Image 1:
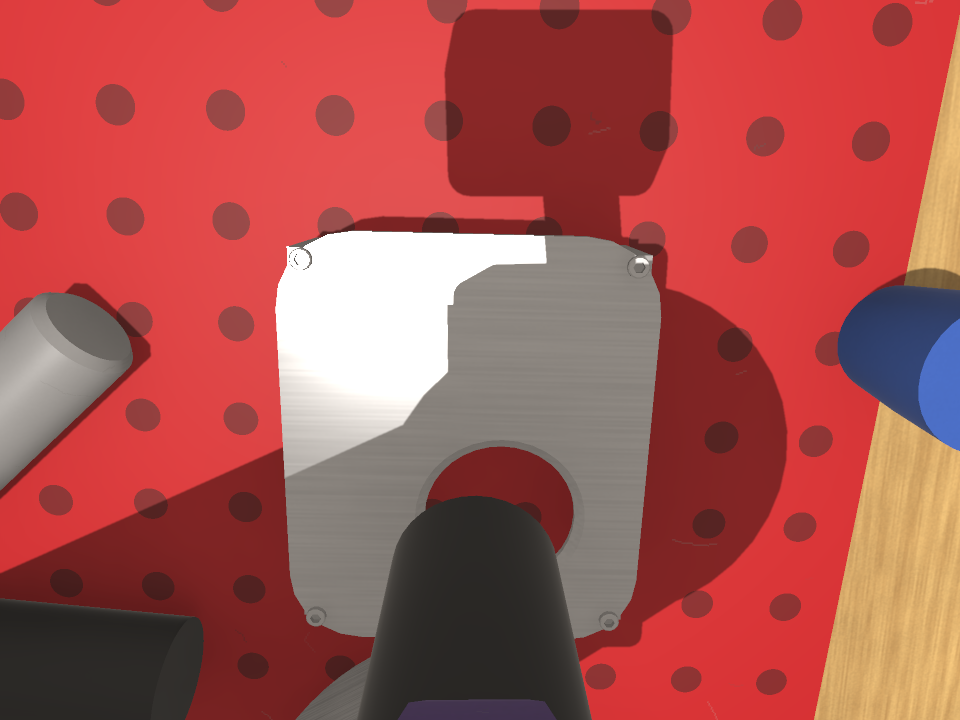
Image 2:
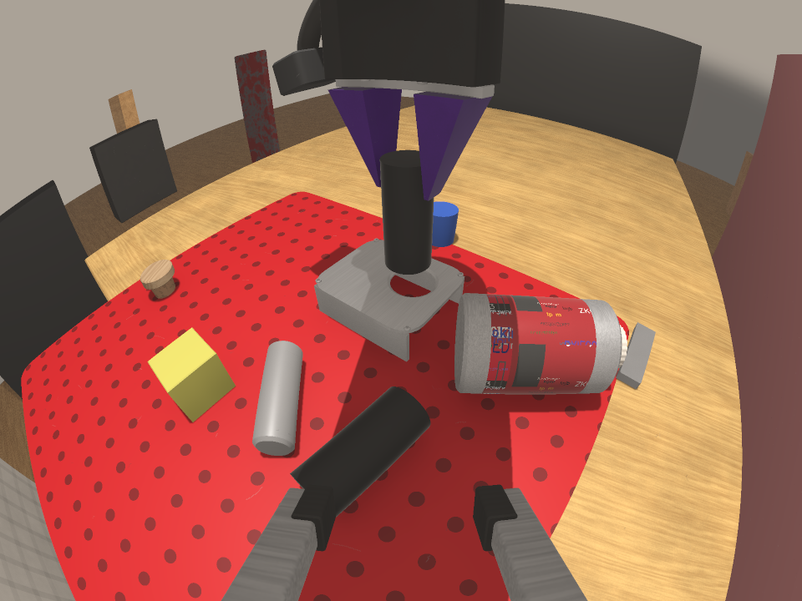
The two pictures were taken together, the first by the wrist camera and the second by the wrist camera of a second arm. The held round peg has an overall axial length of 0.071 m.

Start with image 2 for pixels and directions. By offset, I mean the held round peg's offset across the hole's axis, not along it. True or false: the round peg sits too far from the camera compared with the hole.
False
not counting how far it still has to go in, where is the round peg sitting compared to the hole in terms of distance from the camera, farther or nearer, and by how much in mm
nearer, 4 mm
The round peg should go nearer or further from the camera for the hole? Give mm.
Further, 4 mm.
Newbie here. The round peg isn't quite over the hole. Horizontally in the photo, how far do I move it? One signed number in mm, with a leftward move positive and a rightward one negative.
-3 mm
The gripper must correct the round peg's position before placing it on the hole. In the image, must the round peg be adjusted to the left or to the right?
To the right
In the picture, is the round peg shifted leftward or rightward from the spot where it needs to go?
It's shifted leftward.
